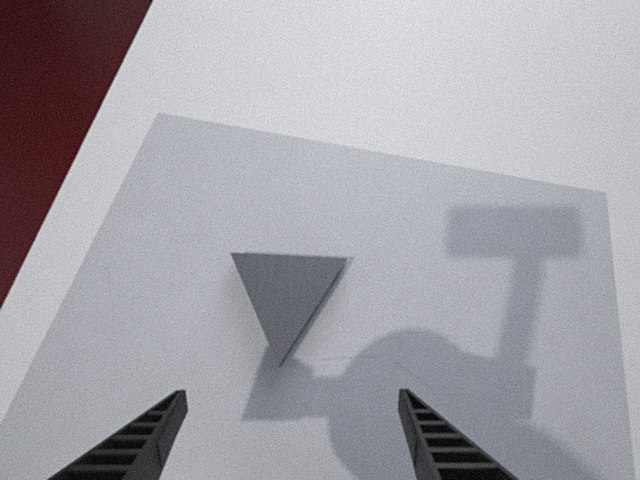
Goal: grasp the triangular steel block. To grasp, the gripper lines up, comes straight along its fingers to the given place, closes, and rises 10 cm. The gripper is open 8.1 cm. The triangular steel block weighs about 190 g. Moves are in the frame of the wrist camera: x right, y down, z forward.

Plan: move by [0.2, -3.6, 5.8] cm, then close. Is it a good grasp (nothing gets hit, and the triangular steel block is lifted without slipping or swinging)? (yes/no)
no
